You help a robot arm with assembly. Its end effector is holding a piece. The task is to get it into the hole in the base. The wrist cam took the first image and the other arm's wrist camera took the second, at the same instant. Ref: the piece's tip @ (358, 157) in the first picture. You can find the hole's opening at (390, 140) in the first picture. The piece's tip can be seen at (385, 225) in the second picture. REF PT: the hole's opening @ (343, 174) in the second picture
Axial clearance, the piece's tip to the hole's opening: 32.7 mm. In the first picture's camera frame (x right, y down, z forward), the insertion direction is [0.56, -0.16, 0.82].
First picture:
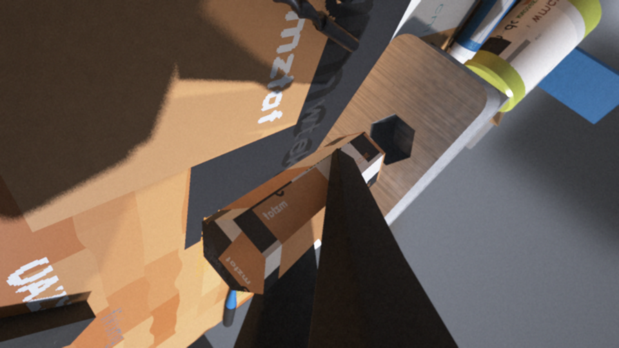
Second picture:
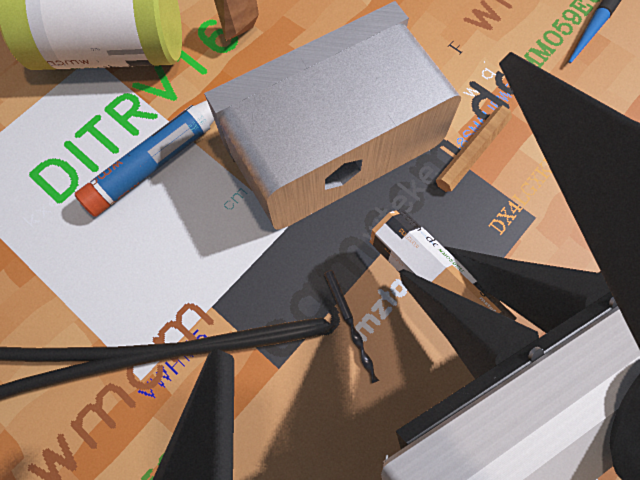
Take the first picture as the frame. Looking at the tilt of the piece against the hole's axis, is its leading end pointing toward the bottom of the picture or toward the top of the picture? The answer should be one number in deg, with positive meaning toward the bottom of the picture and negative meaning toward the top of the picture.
-12

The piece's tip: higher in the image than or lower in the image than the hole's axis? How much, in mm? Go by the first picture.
Lower, 3.8 mm

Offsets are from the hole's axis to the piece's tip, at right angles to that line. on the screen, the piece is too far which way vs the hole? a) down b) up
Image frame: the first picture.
a

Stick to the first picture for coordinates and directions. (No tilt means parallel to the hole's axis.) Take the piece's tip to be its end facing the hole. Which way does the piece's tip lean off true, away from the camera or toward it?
Toward

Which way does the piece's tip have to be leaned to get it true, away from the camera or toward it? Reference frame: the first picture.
Away

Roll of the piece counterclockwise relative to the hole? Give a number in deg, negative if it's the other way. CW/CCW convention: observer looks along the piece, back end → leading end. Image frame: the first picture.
-9

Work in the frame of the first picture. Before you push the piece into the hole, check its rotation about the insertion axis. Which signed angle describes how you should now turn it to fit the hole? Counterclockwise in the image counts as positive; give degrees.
+9°
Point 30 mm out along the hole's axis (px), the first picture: (361, 146)
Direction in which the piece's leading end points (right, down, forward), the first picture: [0.53, -0.37, 0.76]
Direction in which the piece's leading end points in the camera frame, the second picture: [-0.63, -0.68, 0.39]
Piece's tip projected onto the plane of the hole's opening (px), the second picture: (348, 169)
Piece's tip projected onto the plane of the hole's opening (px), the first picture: (390, 148)

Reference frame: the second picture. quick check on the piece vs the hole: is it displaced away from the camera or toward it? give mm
toward the camera, 1.9 mm

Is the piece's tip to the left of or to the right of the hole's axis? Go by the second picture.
Right

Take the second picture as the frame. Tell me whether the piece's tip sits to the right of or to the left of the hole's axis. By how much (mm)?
Right, 3.4 mm
